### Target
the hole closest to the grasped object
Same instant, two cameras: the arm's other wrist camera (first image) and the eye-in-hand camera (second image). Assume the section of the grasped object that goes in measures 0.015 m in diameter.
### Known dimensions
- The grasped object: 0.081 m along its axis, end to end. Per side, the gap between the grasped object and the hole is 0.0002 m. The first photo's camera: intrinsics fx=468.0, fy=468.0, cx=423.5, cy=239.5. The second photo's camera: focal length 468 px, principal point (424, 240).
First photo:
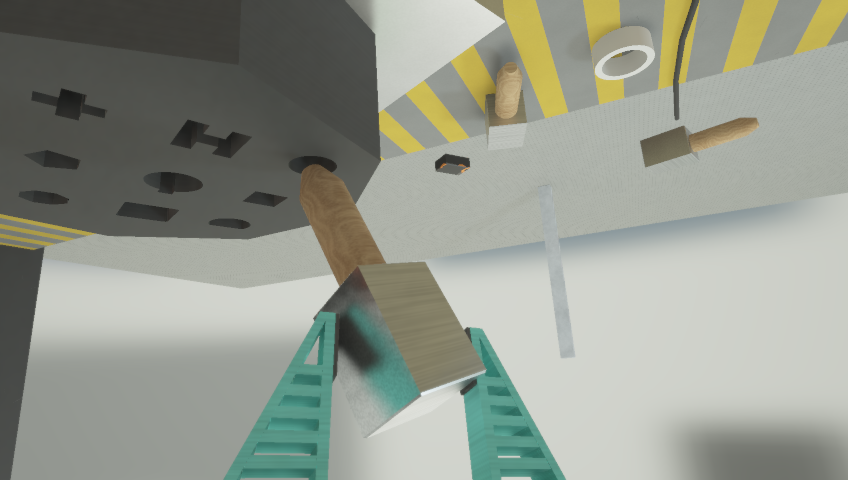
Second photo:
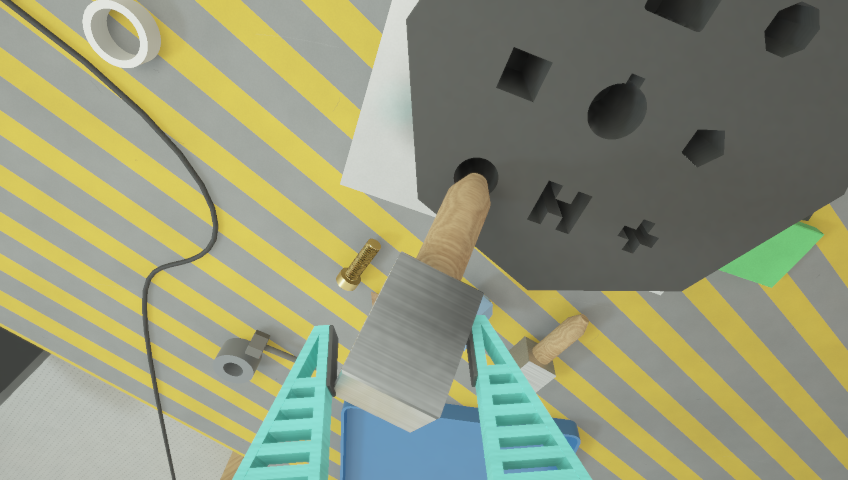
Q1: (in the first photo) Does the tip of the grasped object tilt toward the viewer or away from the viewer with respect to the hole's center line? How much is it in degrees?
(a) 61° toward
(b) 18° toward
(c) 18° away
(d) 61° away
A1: c
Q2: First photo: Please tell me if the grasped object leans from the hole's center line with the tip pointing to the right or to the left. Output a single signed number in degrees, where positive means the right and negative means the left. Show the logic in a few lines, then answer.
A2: Tip at (312, 172)
50 mm back along its center line: (376, 301)
If it were straight, that would be at (312, 328)
The difference has a component of 60.7 px to the right
At about 3.51 px/mm, that's 60.7 / 3.51 = 17.3 mm
Its back end leans asin(17.3 / 50) = 20° that way, so its tip points to the left
Answer: -20
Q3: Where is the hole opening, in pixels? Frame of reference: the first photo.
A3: (312, 166)
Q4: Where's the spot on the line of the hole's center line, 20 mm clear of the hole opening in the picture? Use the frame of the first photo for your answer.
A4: (313, 224)
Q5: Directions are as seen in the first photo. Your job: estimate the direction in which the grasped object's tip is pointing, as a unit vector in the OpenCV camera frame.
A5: [-0.46, -0.79, 0.42]
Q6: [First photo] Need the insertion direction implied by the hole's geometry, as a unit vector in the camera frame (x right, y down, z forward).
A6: [-0.06, -0.96, 0.25]
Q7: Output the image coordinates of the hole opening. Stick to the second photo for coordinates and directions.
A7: (475, 178)
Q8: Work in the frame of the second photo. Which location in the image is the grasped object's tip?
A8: (476, 181)
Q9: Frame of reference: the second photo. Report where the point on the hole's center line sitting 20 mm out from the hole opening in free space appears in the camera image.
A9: (477, 206)
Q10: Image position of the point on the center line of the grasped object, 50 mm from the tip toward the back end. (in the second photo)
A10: (424, 302)
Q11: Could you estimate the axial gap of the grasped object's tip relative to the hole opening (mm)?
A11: 2.2 mm
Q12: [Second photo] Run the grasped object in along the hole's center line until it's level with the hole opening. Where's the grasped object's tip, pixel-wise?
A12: (476, 178)
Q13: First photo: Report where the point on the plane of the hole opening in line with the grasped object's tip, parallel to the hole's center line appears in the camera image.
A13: (312, 166)
